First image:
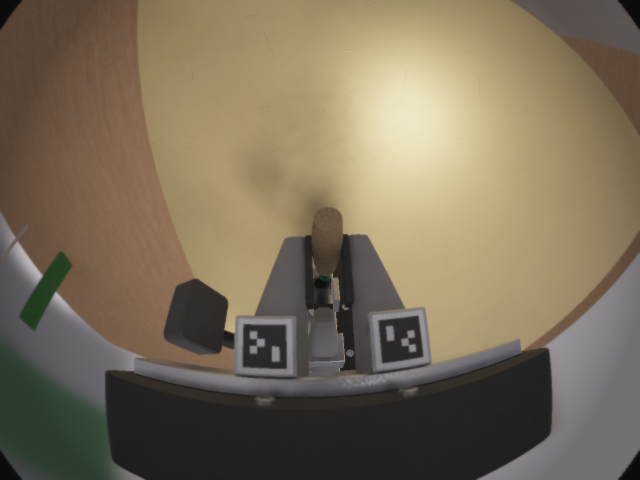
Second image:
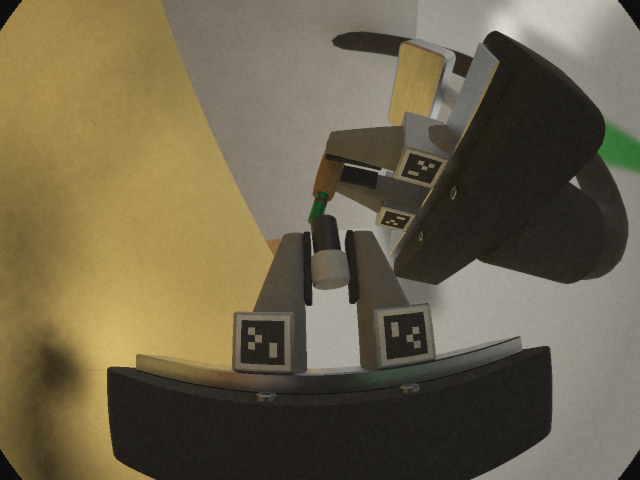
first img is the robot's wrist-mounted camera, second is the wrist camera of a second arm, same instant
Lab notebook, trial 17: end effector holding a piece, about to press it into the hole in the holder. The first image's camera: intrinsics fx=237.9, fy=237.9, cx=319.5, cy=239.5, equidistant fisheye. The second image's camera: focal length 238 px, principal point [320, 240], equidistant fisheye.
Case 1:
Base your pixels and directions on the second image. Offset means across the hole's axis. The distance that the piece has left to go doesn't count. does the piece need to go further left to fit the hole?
no

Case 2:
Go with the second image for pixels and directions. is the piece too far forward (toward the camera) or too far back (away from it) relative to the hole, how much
too far back, 2.2 mm

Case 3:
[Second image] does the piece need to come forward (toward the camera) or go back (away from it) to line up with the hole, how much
forward, 2.2 mm

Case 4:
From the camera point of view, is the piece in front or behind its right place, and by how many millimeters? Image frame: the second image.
Behind, 2.2 mm

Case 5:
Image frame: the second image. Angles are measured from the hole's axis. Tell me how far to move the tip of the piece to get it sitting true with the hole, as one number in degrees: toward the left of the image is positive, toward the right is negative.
-20°
